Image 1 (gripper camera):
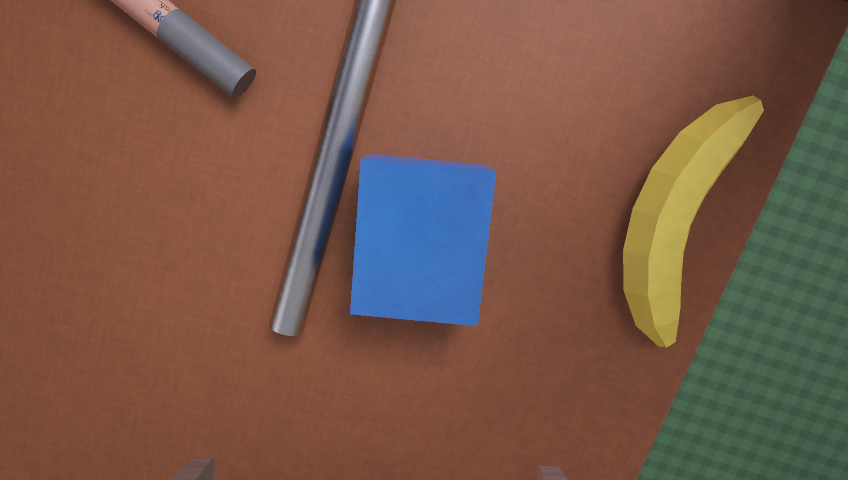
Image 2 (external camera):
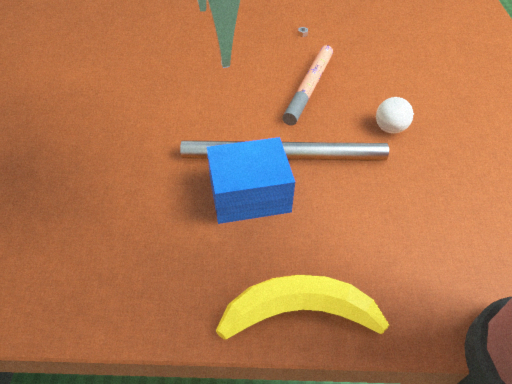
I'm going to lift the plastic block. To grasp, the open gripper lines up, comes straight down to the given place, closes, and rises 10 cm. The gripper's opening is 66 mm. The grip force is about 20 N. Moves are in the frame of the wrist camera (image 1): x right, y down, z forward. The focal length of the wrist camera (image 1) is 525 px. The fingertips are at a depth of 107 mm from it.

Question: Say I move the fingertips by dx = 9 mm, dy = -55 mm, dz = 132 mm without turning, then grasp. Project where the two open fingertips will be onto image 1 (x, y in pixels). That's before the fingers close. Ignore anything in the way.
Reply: (350, 220) and (495, 223)

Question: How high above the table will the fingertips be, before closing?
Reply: 18 mm

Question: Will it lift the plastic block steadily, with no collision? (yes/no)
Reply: yes

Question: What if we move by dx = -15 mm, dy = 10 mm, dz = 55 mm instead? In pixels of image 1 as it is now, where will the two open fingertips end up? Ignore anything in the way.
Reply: (238, 420) and (452, 425)

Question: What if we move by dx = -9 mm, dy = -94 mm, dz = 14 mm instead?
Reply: (201, 33) and (487, 38)

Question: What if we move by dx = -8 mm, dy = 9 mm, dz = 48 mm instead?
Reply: (253, 425) and (476, 431)

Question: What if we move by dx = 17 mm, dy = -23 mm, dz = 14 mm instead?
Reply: (314, 339) and (601, 345)

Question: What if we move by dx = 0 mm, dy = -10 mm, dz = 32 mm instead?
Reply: (263, 374) and (511, 380)

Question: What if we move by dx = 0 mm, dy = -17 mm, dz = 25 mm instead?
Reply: (254, 355) and (516, 361)
